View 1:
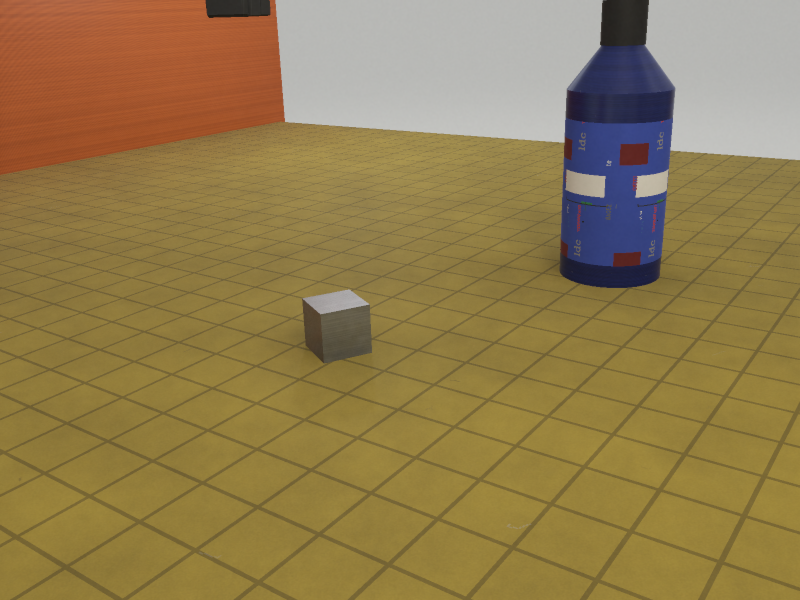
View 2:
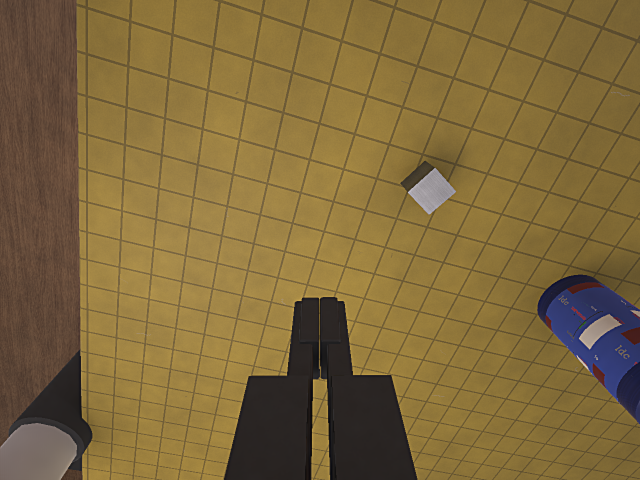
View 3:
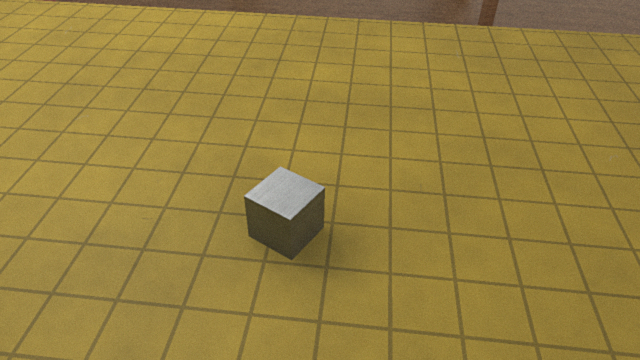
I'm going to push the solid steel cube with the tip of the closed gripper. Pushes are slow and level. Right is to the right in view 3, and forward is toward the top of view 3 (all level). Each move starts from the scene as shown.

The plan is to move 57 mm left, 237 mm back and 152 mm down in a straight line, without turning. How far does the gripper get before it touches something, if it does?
About 254 mm

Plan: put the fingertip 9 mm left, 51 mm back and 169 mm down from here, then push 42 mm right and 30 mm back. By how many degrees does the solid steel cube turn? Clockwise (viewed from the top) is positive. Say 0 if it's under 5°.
52

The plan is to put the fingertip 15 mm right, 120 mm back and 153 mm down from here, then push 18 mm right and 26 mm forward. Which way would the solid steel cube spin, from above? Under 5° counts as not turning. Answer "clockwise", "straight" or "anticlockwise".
anticlockwise

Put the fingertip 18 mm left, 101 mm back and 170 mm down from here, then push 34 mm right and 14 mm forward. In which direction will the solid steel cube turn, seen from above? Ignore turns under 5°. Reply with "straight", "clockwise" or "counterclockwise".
clockwise

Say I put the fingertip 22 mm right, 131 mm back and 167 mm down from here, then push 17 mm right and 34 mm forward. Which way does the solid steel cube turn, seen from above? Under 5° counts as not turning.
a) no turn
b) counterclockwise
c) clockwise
b

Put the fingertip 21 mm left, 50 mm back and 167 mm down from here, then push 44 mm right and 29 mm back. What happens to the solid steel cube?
It slides, and turns clockwise by about 30° (seen from above).

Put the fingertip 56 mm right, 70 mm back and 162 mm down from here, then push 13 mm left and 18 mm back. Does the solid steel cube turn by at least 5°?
Yes

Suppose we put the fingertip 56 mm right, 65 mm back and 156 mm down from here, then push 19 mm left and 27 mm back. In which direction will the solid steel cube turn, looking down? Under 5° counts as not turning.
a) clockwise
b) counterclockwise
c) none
a
